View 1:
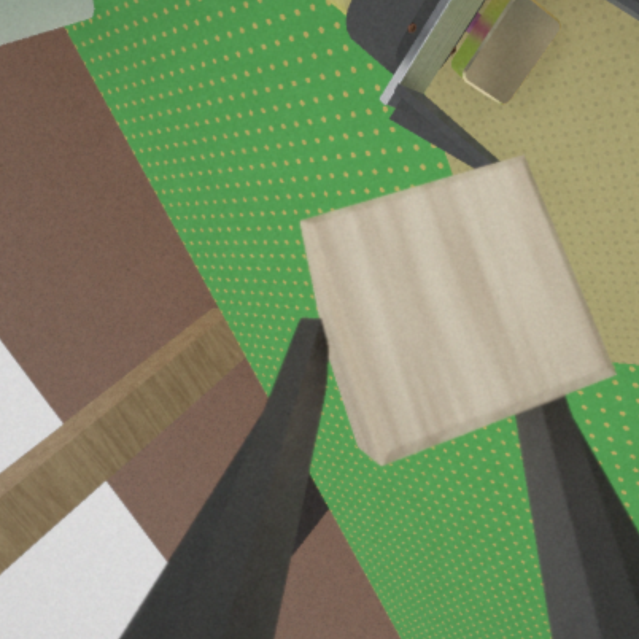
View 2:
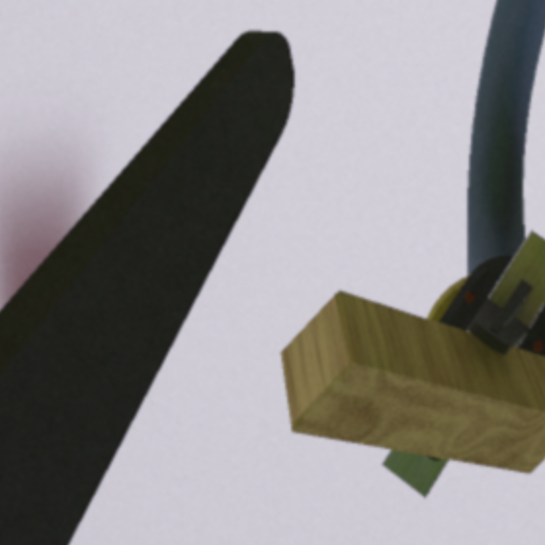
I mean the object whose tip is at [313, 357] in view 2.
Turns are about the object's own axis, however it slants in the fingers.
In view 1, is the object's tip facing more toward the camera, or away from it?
away
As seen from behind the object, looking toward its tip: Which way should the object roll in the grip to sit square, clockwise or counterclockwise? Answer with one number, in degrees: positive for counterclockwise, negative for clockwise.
-21
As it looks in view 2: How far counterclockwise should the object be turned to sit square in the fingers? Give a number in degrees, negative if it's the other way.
21
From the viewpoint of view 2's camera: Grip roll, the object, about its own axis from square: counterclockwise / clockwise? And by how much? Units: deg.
21 degrees clockwise
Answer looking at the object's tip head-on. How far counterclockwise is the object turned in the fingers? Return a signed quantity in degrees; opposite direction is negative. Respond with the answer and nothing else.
-21
